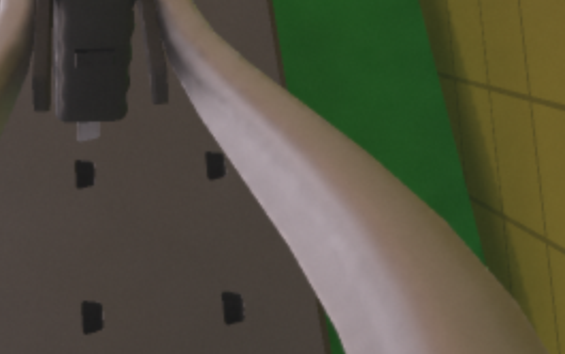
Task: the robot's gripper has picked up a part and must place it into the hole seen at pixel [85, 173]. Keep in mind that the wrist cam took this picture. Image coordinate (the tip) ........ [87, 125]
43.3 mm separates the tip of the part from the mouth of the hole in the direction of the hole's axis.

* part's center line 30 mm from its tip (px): [91, 24]
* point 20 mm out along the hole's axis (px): [80, 124]
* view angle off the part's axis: 26°
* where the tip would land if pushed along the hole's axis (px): [96, 236]
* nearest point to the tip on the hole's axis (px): [74, 57]
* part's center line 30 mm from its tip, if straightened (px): [79, 25]
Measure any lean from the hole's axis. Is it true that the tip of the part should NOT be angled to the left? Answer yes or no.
yes
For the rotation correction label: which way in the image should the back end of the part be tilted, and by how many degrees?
Left, 3°
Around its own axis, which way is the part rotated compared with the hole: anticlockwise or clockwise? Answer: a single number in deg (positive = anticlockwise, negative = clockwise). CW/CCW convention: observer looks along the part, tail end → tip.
0
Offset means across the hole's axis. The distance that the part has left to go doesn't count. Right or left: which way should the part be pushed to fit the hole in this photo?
It should be pushed to the left.
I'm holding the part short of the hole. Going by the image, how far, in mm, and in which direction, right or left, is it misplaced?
1.1 mm, right
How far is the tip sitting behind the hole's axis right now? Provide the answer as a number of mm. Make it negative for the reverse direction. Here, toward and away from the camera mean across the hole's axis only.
-12.0
